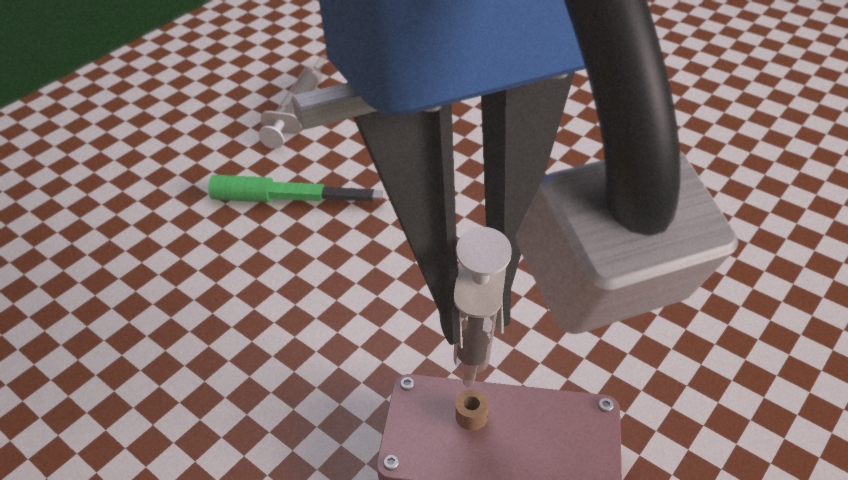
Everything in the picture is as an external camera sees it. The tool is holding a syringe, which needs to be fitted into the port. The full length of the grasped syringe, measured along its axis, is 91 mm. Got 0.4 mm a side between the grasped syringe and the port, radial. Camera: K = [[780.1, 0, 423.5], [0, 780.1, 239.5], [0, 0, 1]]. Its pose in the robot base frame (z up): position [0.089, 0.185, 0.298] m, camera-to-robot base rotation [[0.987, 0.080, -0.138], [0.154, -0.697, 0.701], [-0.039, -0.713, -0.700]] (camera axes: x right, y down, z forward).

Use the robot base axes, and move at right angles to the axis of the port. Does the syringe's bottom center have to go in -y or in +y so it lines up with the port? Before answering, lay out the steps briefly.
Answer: Move right ≈ 1.2 mm, along [0.99, 0.11, 0.00]
Move away from the camera ≈ -6.4 mm, along [-0.11, 0.99, 0.00]
y: 1.2 × 0.11 + -6.4 × 0.99 = -6.2 mm
So: -y

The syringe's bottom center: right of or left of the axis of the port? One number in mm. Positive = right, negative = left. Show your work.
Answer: Bottom at (468, 381), port at (471, 403)
Gap along the axis ≈ 4.6 mm
Pushed straight in, it lands at (468, 389)
Its miss has a component of 3.1 px left
Scale that way ≈ 2.65 px/mm
Offset = 3.1 / 2.65 = 1.2 mm
So: -1.2

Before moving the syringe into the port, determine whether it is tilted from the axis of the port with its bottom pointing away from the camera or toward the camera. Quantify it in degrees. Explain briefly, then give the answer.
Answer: Bottom at (468, 381)
50 mm back along its center line: (475, 318)
If it were straight, that would be at (468, 293)
The difference has a component of 23.1 px toward the camera
At about 2.33 px/mm, that's 23.1 / 2.33 = 9.9 mm
Its upper end leans asin(9.9 / 50) = 11° that way, so its bottom points away from the camera
So: away, 11°

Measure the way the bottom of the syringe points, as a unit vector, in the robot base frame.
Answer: [-0.07, 0.19, -0.98]

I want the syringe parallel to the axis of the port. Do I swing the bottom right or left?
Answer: right

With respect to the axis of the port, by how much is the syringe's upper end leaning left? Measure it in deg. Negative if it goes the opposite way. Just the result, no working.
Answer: -3

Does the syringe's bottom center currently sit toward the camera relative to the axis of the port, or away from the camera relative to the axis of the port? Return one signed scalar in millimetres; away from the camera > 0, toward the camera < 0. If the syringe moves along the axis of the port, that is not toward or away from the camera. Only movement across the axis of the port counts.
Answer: +6.4

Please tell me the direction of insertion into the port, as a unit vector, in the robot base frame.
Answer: [0.00, 0.00, -1.00]
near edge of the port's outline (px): (471, 410)
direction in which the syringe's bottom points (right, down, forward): [0.00, 0.56, 0.83]
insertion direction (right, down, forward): [0.04, 0.71, 0.70]
